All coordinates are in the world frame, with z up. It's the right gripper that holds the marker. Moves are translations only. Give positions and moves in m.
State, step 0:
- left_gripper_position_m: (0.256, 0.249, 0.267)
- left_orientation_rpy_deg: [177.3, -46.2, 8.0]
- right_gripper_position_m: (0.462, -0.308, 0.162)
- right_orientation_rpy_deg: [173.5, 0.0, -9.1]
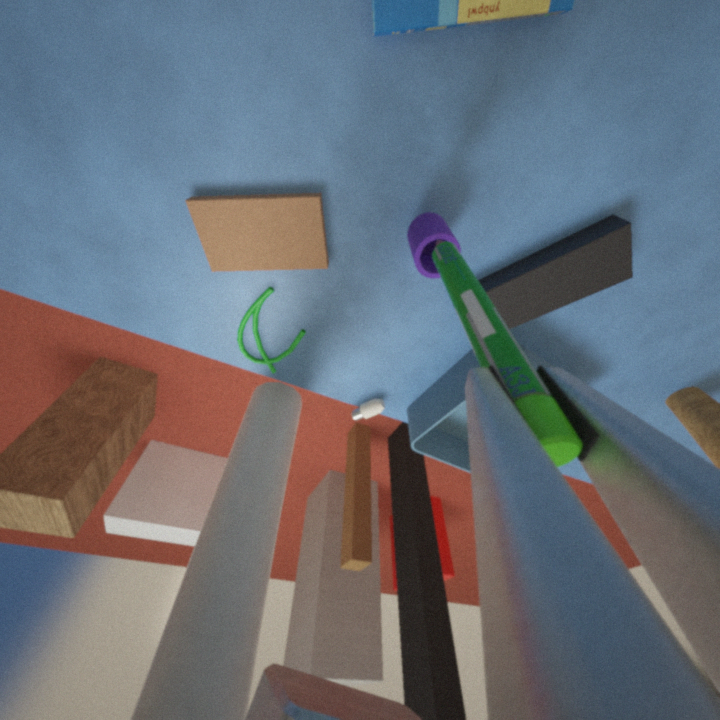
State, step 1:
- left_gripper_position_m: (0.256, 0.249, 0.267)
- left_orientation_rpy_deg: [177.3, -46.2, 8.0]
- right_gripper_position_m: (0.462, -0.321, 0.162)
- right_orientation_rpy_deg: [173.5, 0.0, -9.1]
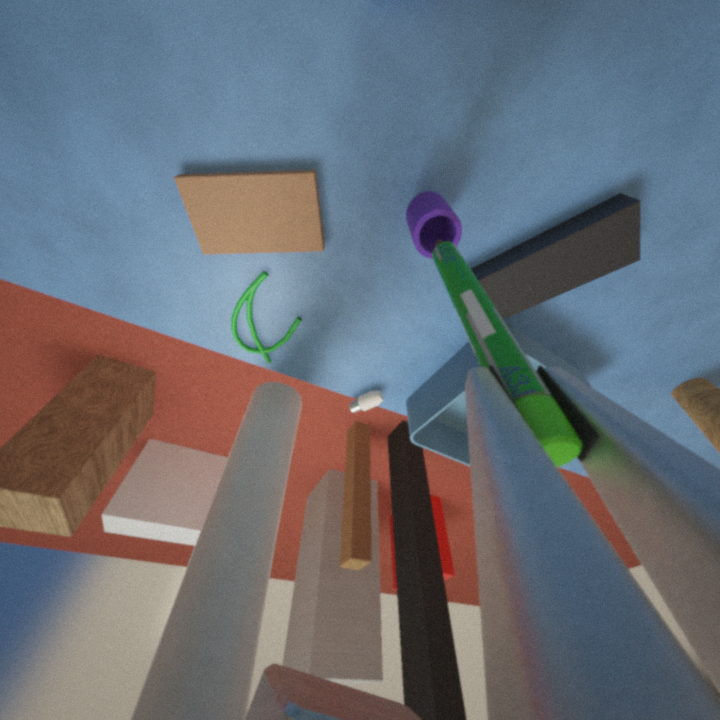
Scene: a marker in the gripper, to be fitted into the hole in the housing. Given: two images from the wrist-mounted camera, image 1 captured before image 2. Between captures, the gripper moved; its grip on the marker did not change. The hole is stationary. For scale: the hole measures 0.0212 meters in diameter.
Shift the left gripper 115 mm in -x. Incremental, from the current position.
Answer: (-0.115, 0.000, 0.000)
